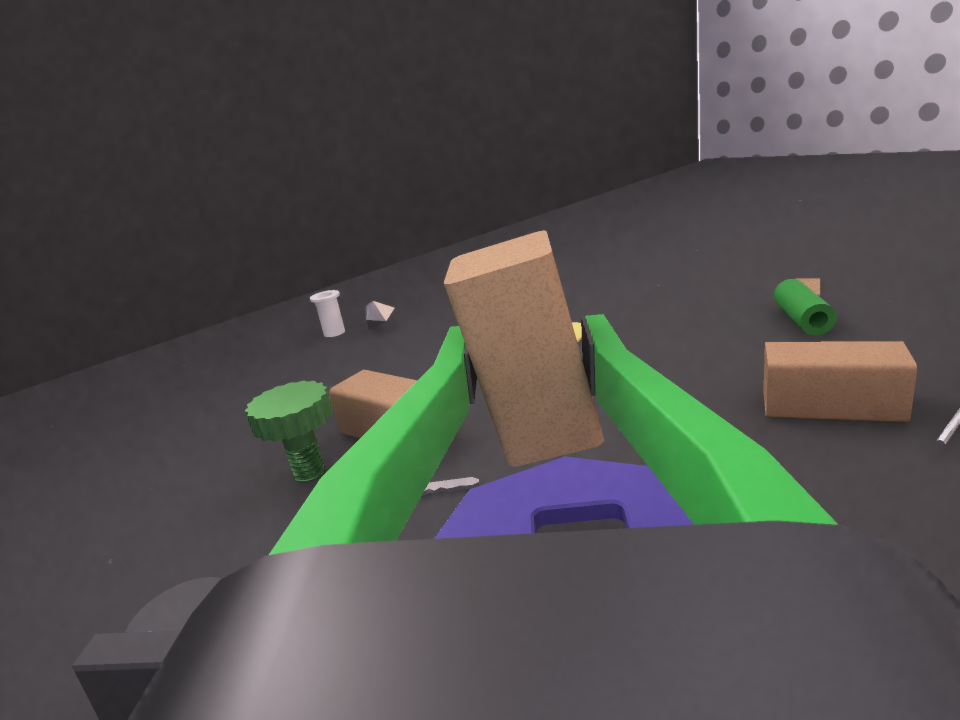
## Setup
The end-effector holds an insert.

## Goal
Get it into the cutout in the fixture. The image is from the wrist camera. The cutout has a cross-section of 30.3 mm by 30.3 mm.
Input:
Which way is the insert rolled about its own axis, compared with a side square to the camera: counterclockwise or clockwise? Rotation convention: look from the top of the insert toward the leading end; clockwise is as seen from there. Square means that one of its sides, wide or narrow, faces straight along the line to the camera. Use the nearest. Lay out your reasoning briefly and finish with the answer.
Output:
Across its leading end, its midline runs from [507, 442] to [598, 419]
Square to the camera, that would run from [507, 444] to [597, 417]
So it's rolled about 5° clockwise
Answer: clockwise
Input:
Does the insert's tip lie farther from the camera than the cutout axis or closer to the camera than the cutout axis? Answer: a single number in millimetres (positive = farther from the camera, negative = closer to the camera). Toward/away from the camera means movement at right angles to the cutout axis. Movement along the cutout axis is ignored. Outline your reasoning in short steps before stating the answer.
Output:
Leading end at [552, 431], cutout at [582, 533]
Gap along the axis ≈ 36.1 mm
Pushed straight in, it lands at [564, 526]
Its miss has a component of 9.2 px farther from the camera
Scale that way ≈ 2.05 px/mm
Offset = 9.2 / 2.05 = 4.5 mm
Answer: 4.5
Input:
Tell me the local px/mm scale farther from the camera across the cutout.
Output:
2.1
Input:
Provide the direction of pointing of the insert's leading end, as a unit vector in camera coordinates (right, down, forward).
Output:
[0.31, 0.88, 0.37]
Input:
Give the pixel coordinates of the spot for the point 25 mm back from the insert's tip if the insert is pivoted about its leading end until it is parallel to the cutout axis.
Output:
[543, 356]
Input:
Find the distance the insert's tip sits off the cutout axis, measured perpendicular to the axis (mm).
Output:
7.0
